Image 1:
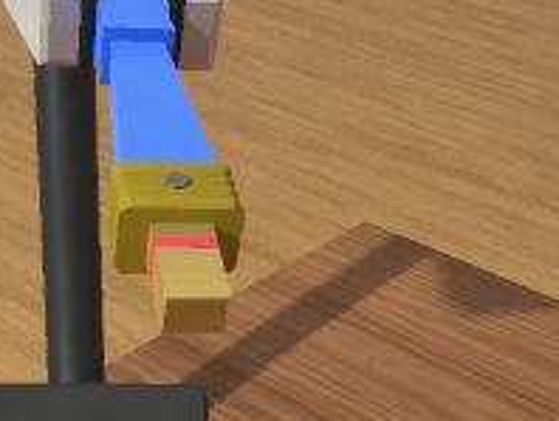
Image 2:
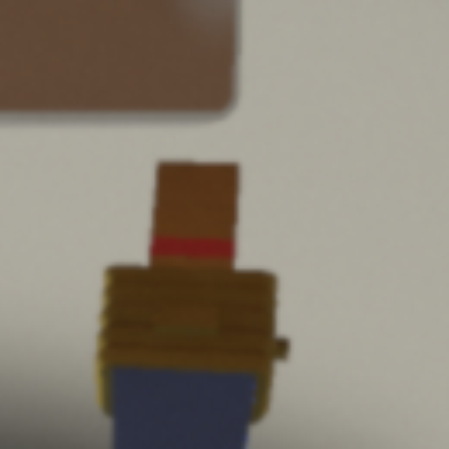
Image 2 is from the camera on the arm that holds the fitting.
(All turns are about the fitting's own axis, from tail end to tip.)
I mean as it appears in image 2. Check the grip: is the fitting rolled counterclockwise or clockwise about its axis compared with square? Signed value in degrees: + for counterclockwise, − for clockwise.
0
